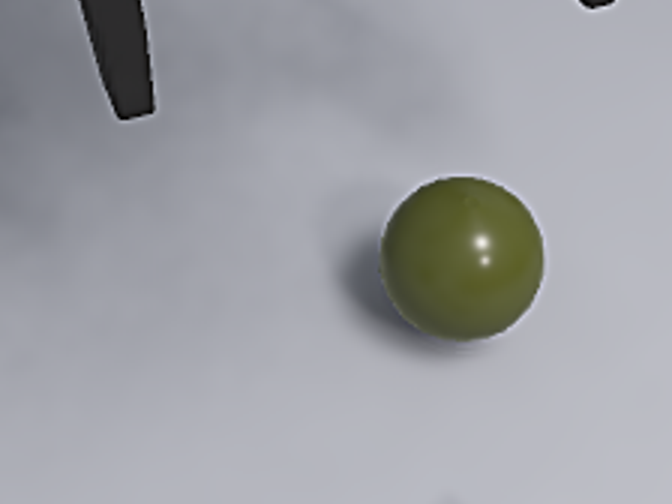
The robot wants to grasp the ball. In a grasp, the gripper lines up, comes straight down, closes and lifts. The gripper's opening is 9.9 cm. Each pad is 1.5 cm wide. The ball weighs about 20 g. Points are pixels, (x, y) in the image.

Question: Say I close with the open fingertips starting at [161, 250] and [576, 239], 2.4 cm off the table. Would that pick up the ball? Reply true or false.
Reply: true
